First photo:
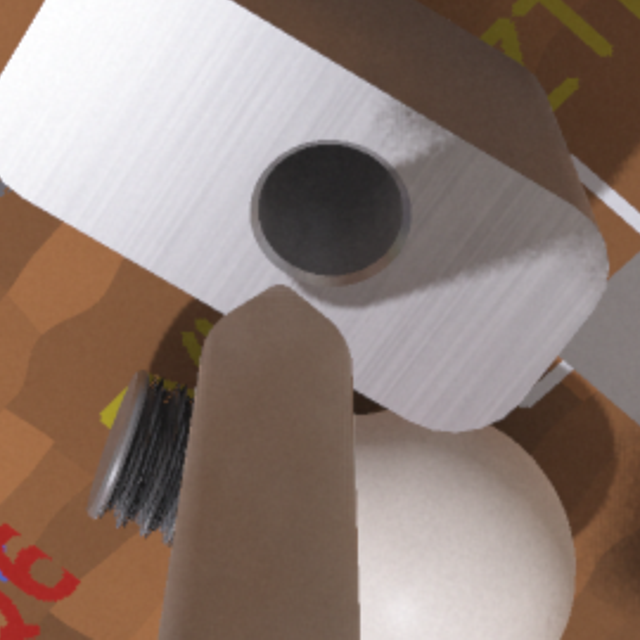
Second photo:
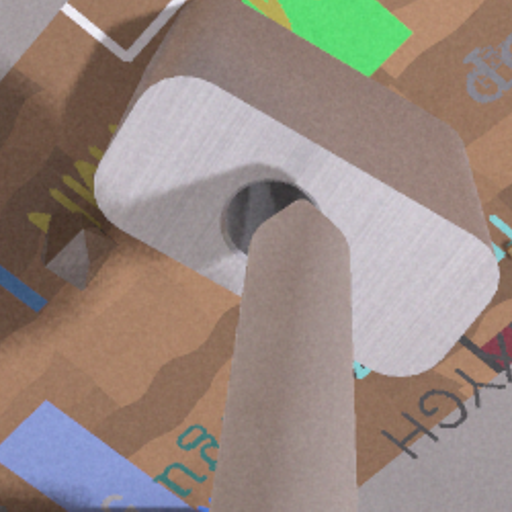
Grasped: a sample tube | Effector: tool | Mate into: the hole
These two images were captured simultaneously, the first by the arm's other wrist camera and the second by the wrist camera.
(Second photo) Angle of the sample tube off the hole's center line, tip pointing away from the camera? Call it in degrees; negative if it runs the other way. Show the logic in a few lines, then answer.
Tip at [302, 209]
50 mm back along its center line: [291, 381]
If it were straight, that would be at [291, 381]
The difference has a component of 0.0 px nearer to the camera
At about 5.66 px/mm, that's 0.0 / 5.66 = 0.0 mm
Its back end leans asin(0.0 / 50) = 0° that way
Answer: 0
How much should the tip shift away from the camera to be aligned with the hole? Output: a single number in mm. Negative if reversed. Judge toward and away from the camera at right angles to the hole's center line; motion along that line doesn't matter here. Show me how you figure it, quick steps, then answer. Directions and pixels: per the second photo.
The second photo: tip at [302, 209], hole at [272, 225]
The first photo: tip at [280, 300], hole at [330, 214]
Let g be the gap along the axis, d the offset away from the second photo's camera, and s the offset to the right in the second photo
s ≈ 5.7 mm
In the second photo it looks -3.6 mm out along the axis: 0.51 g + 0.86 d - 0.02 s = -3.6
In the first photo it looks 11.0 mm out along the axis: 0.43 g - 0.9 d - 0.09 s = 11.0
Solving: g = 8.2 mm, d = -8.9 mm
Answer: 8.9
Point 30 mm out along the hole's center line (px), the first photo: [330, 329]
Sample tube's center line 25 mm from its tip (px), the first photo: [273, 407]
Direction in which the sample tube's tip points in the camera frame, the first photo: [0.09, -0.30, 0.95]
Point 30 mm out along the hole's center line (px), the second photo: [261, 312]
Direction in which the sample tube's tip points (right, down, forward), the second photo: [0.09, -0.33, 0.94]
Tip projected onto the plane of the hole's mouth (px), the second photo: [303, 189]
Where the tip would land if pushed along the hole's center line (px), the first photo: [282, 270]
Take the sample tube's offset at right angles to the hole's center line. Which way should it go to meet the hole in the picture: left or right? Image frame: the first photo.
Right
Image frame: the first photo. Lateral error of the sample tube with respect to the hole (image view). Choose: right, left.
Left
